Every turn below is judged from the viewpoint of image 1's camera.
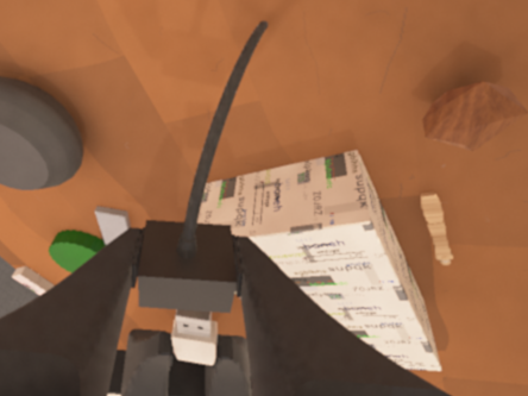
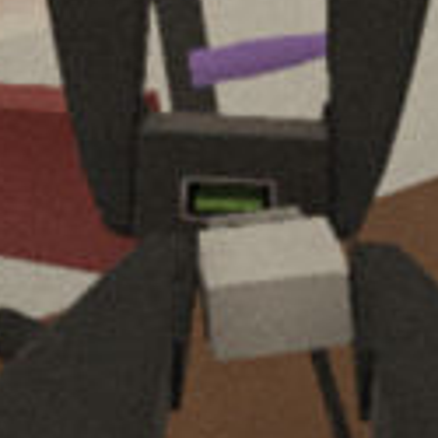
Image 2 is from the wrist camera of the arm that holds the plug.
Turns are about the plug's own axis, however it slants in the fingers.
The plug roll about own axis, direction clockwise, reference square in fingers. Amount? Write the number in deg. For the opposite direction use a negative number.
8

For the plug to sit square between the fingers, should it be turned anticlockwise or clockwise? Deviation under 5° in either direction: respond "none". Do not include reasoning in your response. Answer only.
anticlockwise
